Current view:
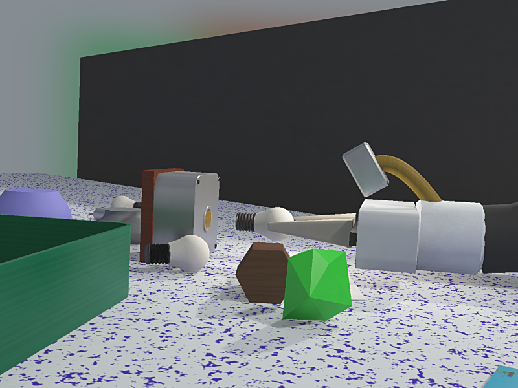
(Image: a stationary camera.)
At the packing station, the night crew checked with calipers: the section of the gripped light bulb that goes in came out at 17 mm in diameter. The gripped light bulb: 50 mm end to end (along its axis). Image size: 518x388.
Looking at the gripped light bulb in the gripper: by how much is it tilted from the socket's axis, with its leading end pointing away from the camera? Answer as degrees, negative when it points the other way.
0
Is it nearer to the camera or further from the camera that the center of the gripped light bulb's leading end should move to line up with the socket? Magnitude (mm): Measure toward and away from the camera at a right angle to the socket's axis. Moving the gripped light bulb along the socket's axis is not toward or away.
Unclear from this view: probably between 7.0 mm nearer and 7.0 mm further. I'd look again from closer, or from another side.
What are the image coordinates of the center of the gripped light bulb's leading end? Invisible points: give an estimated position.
x=237, y=221
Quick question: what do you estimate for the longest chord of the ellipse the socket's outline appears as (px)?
21
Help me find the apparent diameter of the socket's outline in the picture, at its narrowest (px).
6
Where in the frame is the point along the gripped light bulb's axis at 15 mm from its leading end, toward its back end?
x=254, y=222
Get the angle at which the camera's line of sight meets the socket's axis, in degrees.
74
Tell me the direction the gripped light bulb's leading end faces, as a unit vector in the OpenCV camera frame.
[-0.98, -0.06, 0.19]
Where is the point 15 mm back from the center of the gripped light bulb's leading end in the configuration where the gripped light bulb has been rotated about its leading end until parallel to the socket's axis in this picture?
x=254, y=222
